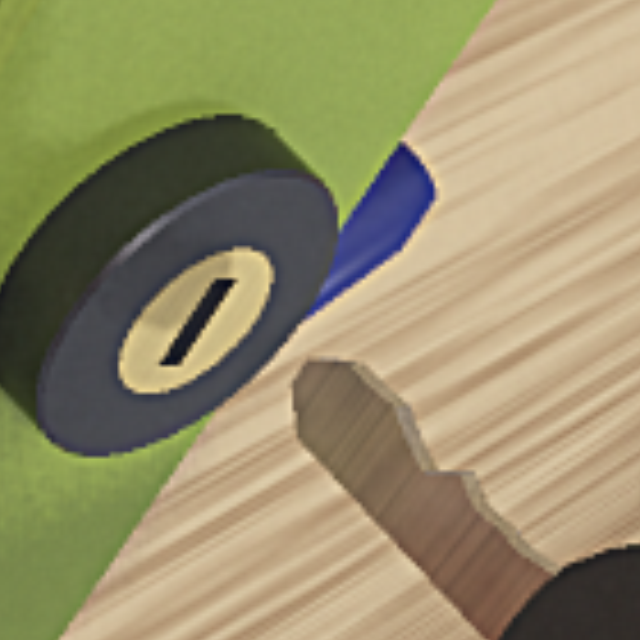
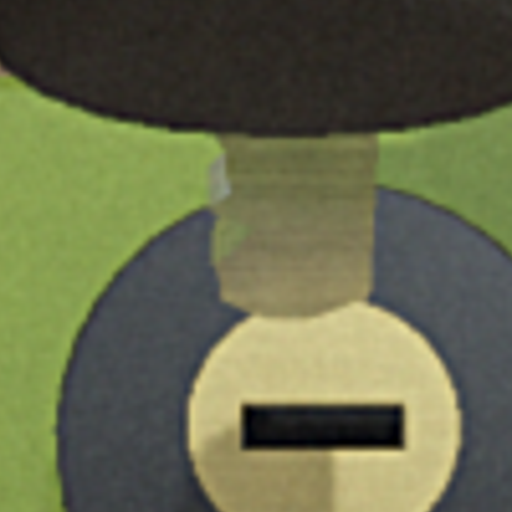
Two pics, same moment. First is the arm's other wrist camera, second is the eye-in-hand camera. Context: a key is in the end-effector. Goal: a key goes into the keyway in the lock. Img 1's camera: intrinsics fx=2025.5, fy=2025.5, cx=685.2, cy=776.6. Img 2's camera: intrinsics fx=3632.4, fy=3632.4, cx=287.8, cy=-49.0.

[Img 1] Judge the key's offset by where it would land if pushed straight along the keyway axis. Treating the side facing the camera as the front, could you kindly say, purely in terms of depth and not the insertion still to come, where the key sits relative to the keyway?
Behind it
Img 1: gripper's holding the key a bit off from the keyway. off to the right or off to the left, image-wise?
to the right
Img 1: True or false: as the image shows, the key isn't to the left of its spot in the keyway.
True
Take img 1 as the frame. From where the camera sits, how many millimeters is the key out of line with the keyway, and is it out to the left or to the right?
4 mm, to the right
